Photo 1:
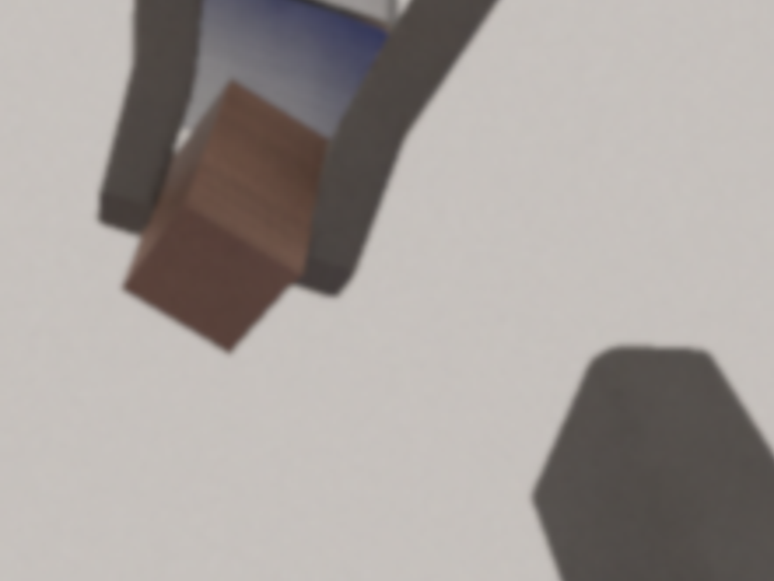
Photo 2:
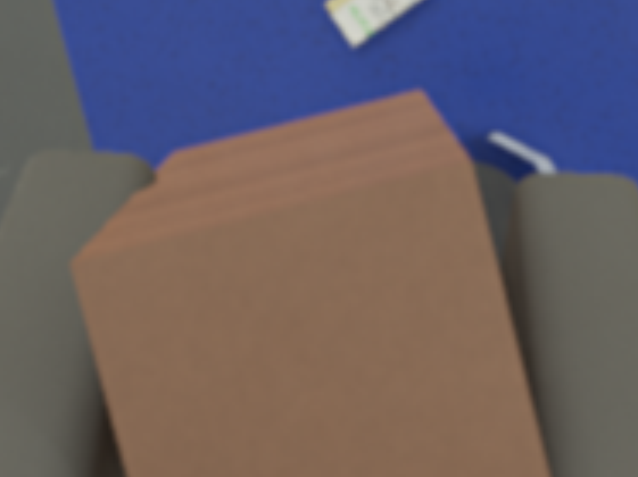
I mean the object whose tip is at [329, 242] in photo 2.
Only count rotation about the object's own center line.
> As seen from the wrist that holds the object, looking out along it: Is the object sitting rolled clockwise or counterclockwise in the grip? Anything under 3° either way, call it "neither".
counterclockwise
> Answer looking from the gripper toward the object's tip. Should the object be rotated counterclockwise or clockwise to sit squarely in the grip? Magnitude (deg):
17° clockwise
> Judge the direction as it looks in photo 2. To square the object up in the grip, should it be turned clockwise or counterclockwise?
clockwise
